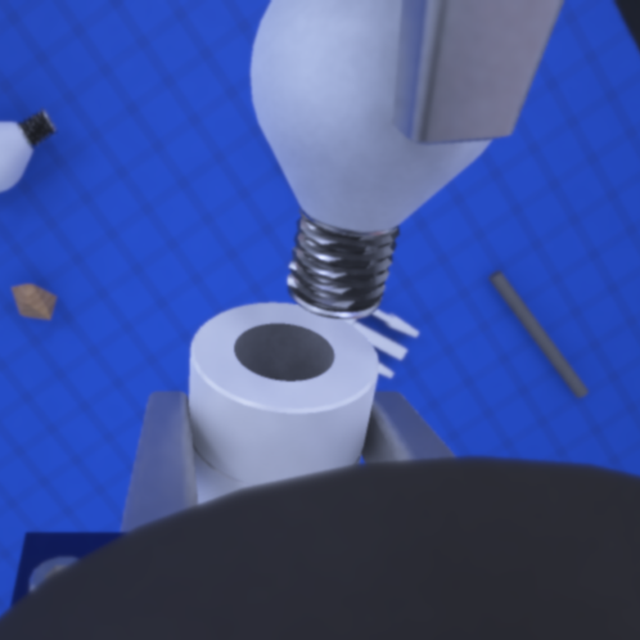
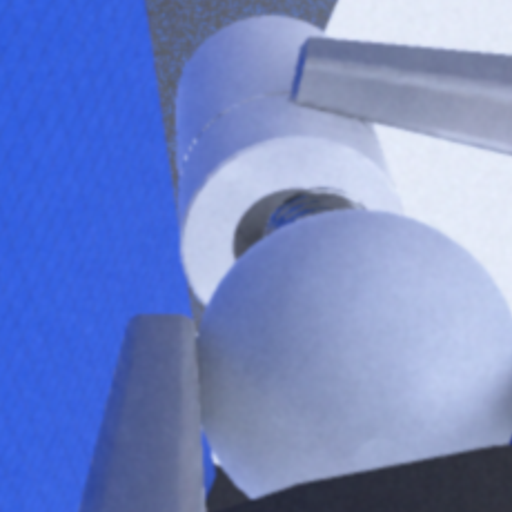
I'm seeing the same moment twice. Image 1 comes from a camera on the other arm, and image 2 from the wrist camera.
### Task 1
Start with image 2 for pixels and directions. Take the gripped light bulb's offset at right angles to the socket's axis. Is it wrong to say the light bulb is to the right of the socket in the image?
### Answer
No
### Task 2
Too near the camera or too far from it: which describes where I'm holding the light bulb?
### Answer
Too near the camera.
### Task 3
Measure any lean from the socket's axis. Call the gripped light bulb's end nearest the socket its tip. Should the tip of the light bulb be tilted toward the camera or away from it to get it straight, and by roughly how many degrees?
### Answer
Toward the camera, 3°
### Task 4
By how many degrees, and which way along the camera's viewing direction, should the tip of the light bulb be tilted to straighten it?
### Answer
3° toward the camera
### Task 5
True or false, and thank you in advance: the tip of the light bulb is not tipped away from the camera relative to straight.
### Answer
False
